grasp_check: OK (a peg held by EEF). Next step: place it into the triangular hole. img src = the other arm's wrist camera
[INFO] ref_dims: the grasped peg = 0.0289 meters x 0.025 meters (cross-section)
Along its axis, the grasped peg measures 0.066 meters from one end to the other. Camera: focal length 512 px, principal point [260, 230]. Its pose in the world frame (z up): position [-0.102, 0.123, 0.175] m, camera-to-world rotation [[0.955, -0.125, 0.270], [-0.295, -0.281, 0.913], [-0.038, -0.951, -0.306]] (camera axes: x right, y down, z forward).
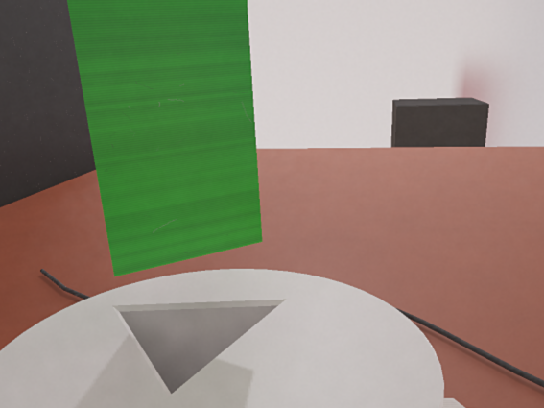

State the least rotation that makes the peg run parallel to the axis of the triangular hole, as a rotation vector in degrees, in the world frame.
[-1, 1, 0]

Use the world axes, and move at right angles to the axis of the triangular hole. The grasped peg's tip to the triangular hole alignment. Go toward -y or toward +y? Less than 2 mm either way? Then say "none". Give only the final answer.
-y

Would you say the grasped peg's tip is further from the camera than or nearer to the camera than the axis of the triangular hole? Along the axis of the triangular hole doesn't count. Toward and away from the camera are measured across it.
Further

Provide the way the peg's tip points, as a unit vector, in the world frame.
[0.03, 0.02, -1.00]

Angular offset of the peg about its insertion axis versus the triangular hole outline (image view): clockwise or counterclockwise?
clockwise

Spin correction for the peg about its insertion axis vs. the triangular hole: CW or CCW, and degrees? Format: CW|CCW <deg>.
CCW 32

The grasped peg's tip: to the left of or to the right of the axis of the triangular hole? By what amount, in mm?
0.5 mm left

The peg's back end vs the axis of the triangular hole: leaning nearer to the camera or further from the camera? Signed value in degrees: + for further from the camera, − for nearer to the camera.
-2

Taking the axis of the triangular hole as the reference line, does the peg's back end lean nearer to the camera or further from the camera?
Nearer

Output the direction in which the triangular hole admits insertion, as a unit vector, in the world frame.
[0.02, 0.00, -1.00]

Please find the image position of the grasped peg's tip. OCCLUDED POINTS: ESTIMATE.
[178, 244]

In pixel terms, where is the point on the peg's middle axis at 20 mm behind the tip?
[166, 144]

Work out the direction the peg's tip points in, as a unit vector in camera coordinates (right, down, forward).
[0.06, 0.94, 0.34]

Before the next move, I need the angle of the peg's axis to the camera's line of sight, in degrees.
70

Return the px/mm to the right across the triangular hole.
5.1

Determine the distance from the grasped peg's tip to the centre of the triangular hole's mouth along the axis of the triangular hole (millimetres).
15.4

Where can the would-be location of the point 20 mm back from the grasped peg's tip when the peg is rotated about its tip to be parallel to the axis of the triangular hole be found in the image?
[167, 143]

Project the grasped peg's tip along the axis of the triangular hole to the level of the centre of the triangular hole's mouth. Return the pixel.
[186, 314]
